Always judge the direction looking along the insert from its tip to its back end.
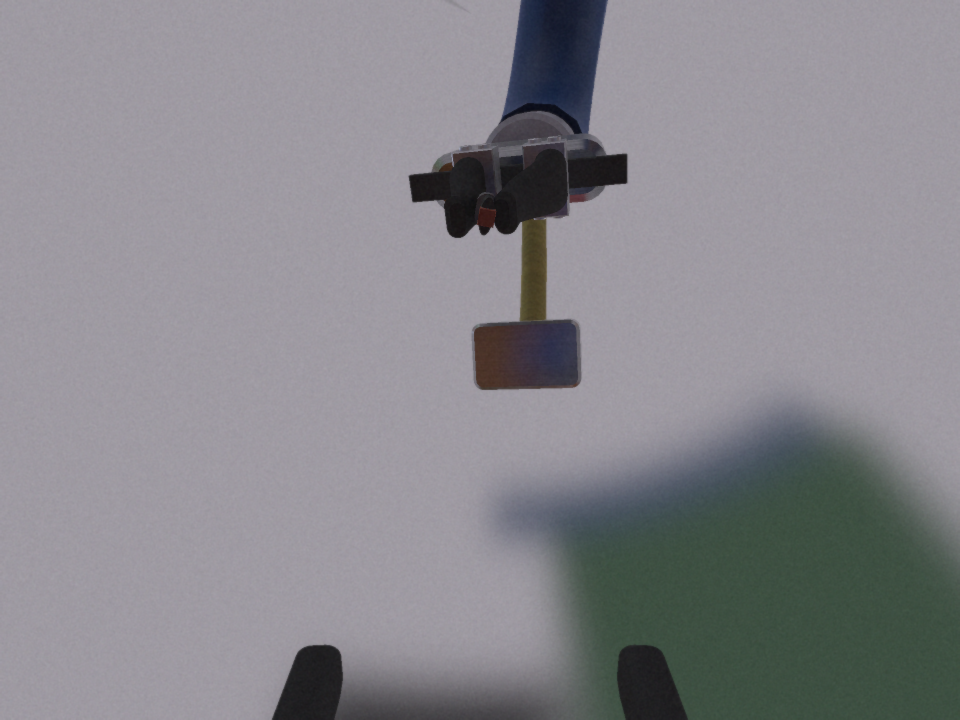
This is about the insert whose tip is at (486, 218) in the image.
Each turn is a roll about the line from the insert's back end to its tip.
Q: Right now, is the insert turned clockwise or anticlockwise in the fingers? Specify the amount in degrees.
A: 15° clockwise
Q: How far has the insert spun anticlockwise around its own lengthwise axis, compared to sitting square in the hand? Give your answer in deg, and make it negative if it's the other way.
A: -15
